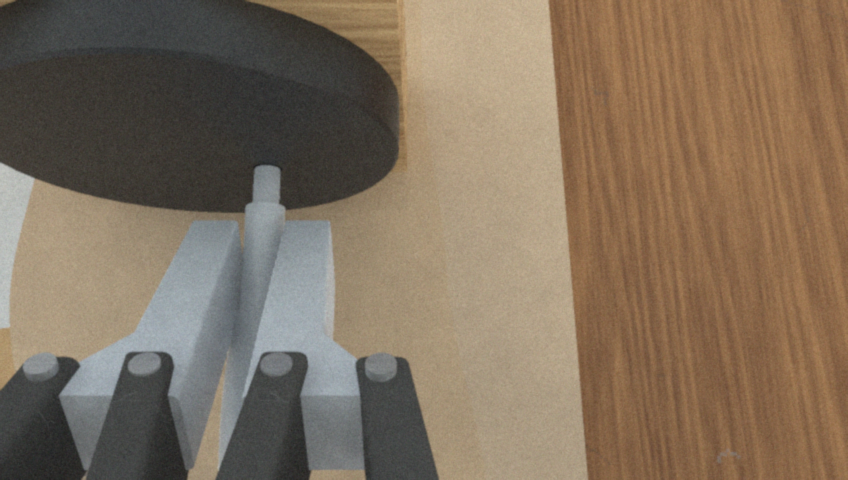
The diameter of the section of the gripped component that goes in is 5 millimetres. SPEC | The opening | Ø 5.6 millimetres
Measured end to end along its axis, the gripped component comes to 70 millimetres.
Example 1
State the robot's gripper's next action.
It's lined up and straight, so push it straight in.

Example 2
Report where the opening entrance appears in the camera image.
[267, 168]

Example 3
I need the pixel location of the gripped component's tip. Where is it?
[267, 169]

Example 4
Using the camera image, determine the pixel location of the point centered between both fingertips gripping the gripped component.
[265, 254]

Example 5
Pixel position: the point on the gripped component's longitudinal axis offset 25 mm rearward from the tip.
[261, 294]

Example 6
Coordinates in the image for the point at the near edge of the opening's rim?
[267, 163]

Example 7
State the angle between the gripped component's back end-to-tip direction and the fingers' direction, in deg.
40°

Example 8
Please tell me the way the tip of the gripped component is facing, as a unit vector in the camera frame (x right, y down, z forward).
[0.00, -0.96, 0.26]

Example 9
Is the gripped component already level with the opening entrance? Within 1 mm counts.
yes

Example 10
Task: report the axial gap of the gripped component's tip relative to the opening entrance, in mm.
0.1 mm

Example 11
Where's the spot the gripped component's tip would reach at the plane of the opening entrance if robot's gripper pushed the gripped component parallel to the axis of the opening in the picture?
[267, 168]

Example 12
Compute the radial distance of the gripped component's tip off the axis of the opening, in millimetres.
0.0 mm
